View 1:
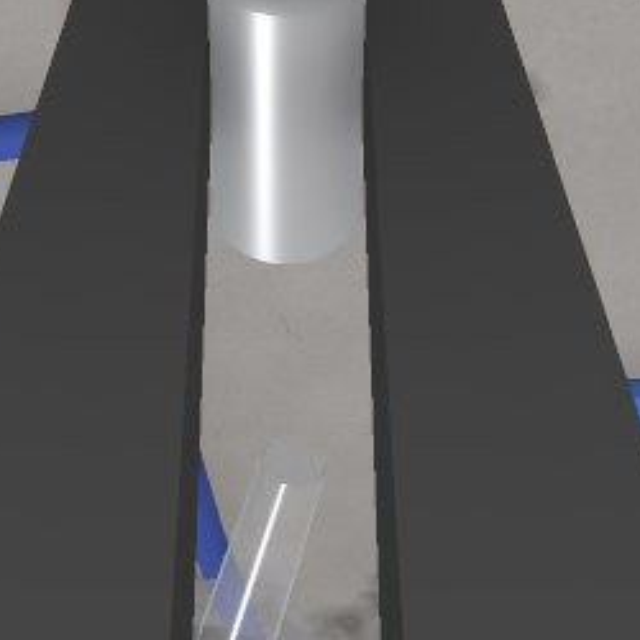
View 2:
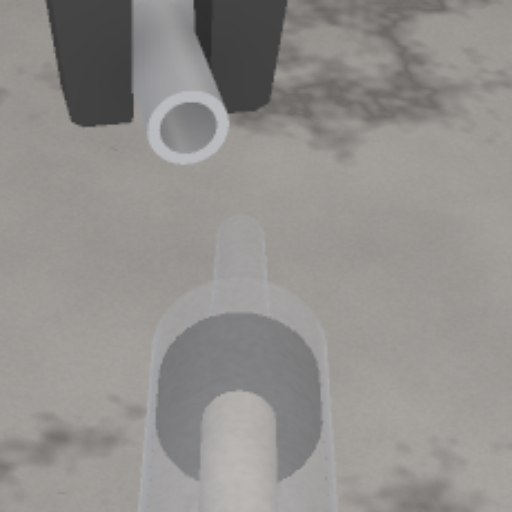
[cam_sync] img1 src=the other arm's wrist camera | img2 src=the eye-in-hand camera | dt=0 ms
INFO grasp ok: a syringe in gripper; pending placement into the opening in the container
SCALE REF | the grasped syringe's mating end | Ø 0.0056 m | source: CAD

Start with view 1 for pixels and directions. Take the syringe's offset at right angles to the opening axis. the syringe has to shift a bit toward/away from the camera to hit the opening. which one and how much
away, 2.1 mm
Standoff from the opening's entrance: 0.0232 m

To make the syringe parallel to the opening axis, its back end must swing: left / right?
Right

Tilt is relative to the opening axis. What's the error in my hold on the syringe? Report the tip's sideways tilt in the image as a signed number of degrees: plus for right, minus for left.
13°
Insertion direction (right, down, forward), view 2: [-0.22, -0.71, 0.67]
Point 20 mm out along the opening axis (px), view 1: [286, 406]
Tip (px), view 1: [294, 460]
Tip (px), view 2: [240, 236]
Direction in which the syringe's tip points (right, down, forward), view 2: [0.00, -0.62, 0.78]
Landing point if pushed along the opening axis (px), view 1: [295, 234]
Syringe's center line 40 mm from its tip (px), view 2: [238, 475]
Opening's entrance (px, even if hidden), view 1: [286, 207]
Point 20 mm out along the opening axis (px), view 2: [227, 235]
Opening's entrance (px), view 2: [188, 128]
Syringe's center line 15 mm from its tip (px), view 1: [247, 603]
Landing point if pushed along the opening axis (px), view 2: [193, 110]

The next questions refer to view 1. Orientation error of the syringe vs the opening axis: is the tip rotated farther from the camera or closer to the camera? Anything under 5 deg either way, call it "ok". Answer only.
Farther

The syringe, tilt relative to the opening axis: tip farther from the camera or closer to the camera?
Farther

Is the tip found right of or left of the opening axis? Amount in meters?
Right, 0.0005 m

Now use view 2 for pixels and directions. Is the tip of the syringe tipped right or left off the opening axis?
Right

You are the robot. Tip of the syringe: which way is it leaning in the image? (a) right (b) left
a
